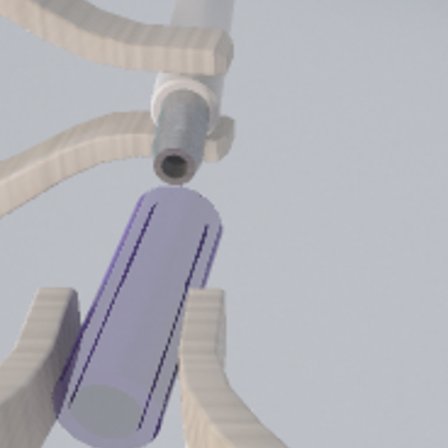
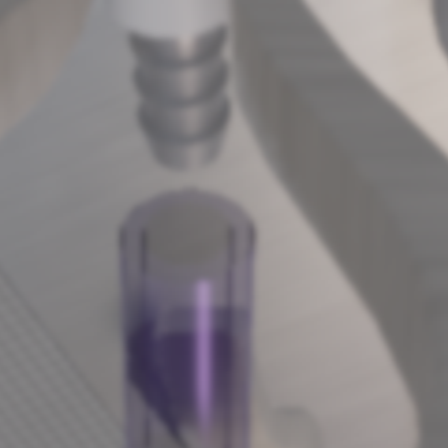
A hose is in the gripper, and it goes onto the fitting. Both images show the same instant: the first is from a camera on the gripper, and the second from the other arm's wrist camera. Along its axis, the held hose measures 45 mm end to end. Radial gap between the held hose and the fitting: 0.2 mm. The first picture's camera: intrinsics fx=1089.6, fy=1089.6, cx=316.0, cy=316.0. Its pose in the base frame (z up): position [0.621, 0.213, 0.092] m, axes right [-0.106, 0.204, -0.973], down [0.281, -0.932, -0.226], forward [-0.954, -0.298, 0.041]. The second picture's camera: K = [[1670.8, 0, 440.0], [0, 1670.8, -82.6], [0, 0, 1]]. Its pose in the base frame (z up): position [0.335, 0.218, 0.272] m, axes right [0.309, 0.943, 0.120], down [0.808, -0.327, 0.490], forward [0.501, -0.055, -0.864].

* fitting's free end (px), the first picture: (174, 166)
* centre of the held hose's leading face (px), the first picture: (178, 223)
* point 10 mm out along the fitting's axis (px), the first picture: (169, 196)
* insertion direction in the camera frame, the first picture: [-0.01, -0.61, 0.79]
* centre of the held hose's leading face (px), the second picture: (187, 233)
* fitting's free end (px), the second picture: (187, 144)
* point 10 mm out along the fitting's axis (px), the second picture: (192, 207)
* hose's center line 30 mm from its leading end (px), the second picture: (187, 416)
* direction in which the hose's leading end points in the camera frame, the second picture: [0.08, -0.84, -0.54]
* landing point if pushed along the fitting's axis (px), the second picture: (179, 129)
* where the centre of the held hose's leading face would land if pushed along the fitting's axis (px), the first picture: (186, 172)

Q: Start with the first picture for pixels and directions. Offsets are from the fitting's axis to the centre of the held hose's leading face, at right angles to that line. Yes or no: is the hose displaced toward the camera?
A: No

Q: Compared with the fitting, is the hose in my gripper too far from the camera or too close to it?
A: It's too far from the camera.

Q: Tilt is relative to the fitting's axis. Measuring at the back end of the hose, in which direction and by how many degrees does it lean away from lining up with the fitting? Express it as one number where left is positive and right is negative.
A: +7°

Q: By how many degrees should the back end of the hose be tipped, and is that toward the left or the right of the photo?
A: 7°, toward the right.

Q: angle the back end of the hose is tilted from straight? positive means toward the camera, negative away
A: -3°

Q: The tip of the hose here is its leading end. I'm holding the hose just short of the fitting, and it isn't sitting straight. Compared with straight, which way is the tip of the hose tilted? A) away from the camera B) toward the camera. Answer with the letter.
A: B
